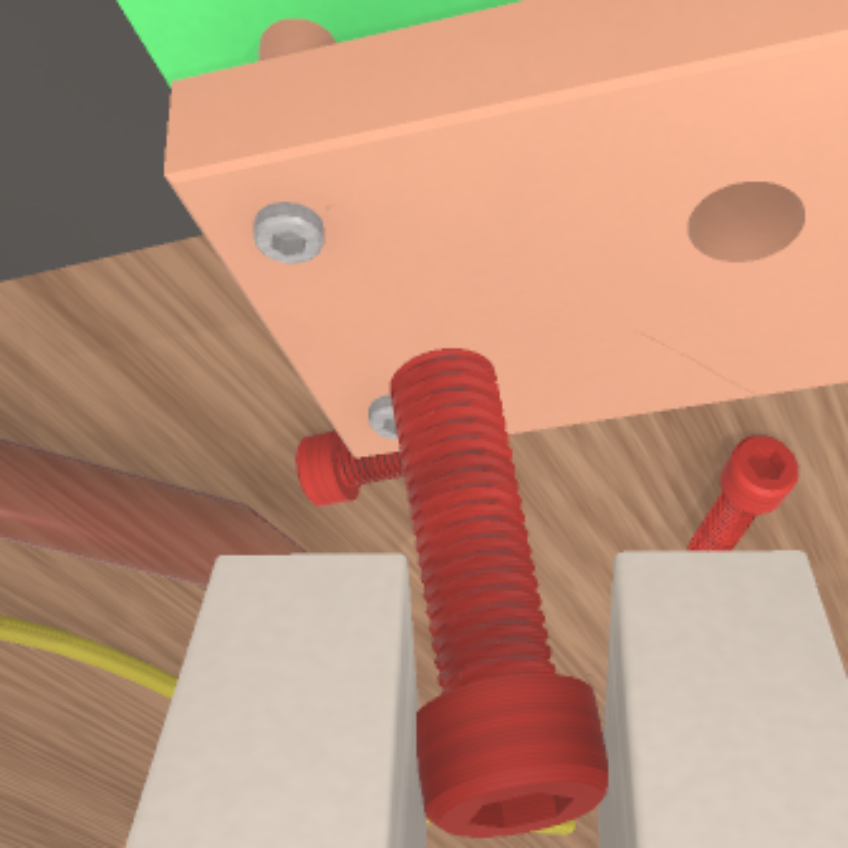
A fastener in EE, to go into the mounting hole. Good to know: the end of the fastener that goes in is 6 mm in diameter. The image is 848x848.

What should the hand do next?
Tilt the fastener's back end 9° left and 2° towards the camera, pivoting on its leading end. Move the fastener 17.5 mm right and 5.7 mm away from the camera. Then slide it straight in.

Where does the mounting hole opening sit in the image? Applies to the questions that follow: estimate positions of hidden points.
(746, 223)

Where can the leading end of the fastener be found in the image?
(442, 378)

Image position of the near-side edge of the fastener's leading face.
(435, 347)

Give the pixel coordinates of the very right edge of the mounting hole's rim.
(805, 219)

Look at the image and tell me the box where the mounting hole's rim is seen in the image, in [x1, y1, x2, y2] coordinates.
[687, 181, 805, 262]

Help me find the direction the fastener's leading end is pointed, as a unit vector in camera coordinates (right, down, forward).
[-0.17, -0.93, 0.32]

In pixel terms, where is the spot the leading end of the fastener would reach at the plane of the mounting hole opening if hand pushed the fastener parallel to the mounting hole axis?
(444, 173)
